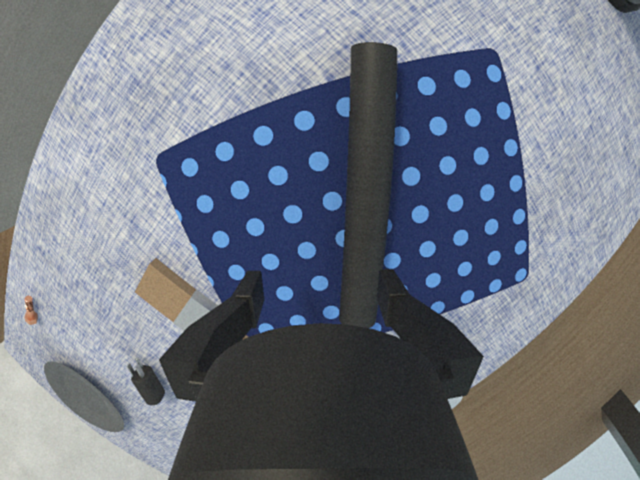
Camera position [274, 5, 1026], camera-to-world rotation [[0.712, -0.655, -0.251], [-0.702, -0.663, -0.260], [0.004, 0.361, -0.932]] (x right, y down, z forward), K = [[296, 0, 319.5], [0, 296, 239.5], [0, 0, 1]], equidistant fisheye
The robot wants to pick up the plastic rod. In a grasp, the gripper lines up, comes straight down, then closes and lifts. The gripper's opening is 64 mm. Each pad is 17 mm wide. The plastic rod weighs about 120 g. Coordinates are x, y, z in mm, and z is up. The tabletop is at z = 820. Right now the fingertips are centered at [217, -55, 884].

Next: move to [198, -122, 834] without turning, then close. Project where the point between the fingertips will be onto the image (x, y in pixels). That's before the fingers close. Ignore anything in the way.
[361, 320]

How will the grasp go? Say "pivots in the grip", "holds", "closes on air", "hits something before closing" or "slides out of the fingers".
holds

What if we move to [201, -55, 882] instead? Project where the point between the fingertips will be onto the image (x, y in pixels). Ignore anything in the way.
[300, 300]

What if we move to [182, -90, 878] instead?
[320, 345]

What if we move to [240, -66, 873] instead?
[361, 263]

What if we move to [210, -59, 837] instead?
[317, 262]

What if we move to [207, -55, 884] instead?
[307, 296]

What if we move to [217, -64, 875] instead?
[331, 287]
